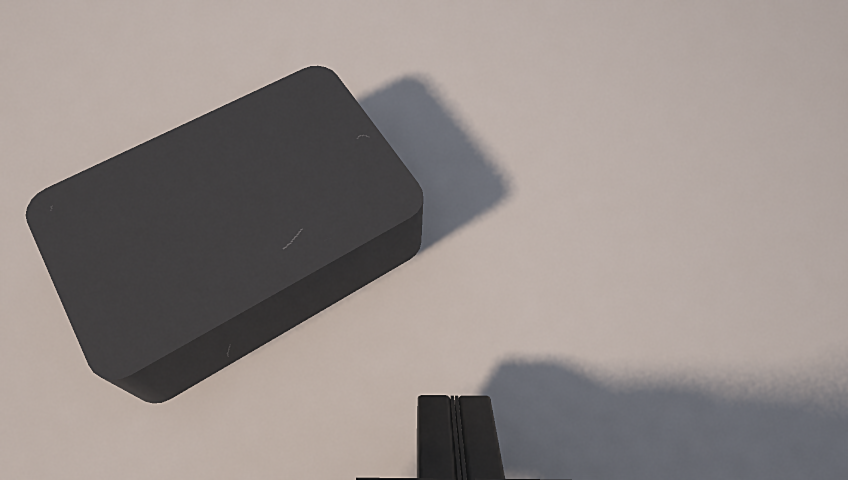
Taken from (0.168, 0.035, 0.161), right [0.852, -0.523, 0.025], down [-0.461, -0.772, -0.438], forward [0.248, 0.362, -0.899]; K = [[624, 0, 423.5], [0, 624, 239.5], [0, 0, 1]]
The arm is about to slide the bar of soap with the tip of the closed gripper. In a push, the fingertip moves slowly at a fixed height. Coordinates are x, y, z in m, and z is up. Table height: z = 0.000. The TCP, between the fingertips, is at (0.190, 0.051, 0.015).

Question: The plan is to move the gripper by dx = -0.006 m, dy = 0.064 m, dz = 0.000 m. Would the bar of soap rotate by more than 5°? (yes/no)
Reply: yes
